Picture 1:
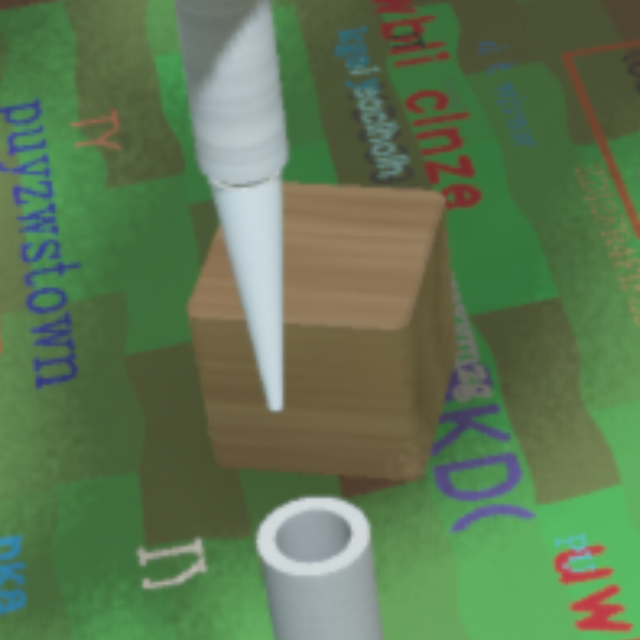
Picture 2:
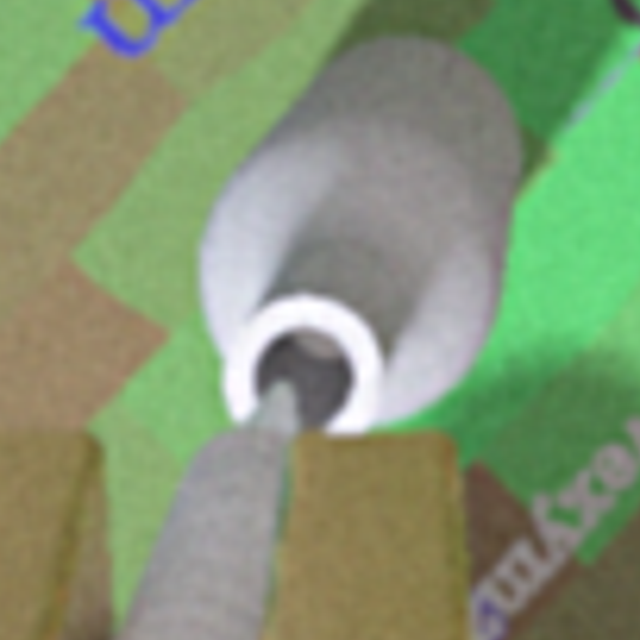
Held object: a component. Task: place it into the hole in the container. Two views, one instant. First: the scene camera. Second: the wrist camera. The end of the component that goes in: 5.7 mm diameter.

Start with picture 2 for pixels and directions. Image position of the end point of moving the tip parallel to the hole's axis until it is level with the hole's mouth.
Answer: (305, 344)

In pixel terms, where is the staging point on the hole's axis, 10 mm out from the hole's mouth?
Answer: (288, 413)

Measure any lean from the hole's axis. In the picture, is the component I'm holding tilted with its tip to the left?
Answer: Yes

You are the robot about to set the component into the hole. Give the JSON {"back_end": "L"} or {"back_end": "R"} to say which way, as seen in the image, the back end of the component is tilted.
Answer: {"back_end": "R"}

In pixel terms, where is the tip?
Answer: (283, 391)

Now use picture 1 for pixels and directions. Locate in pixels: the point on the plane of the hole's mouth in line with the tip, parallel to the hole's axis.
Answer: (295, 526)

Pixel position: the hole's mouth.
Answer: (313, 535)

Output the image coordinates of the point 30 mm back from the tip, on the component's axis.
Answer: (235, 99)

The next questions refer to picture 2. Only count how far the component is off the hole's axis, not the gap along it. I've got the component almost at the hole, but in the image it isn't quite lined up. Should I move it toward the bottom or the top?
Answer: bottom

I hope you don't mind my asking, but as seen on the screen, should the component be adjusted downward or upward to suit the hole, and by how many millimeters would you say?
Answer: Downward, 2.1 mm

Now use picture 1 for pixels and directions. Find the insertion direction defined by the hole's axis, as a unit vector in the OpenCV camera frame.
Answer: [0.06, 0.68, 0.73]

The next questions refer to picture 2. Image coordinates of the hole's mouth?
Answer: (303, 378)

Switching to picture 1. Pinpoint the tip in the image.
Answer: (275, 406)

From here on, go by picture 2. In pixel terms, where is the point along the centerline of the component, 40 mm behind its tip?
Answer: (222, 580)

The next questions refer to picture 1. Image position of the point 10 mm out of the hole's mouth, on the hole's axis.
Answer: (300, 452)

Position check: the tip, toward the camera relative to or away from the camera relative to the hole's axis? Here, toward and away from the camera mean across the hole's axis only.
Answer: away

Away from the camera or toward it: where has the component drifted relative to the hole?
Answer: Away from it
